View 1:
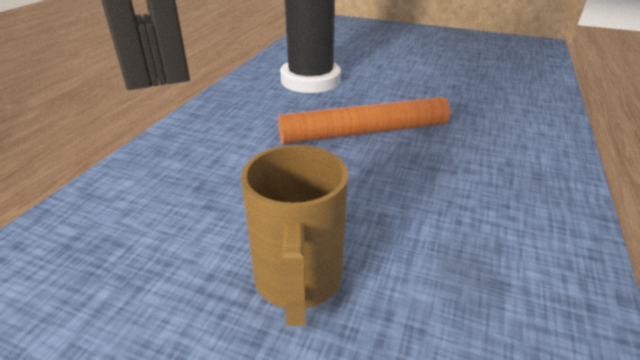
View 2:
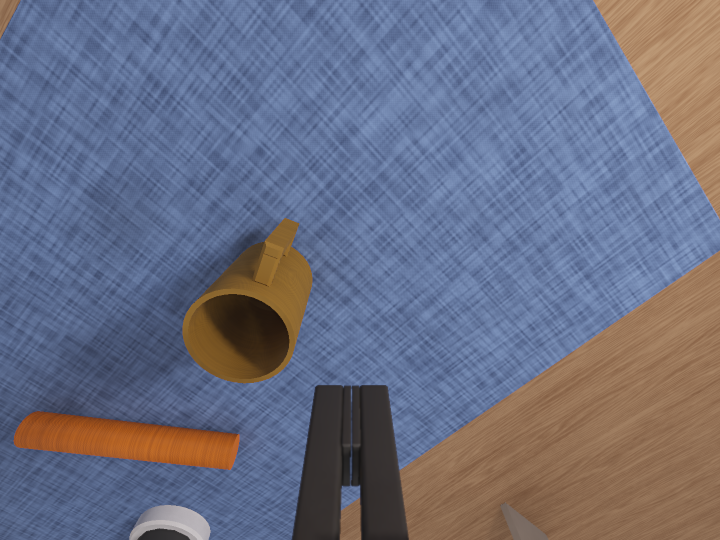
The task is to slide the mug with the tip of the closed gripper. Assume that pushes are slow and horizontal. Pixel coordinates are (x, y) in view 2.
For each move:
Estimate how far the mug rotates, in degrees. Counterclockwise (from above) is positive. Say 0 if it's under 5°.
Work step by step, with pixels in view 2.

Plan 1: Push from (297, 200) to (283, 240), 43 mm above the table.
Center of mass: (263, 292)
Looking along the push, its line passes 1 mm left of the center of mass.
That leaves almost no lever to turn it.
Answer: 0
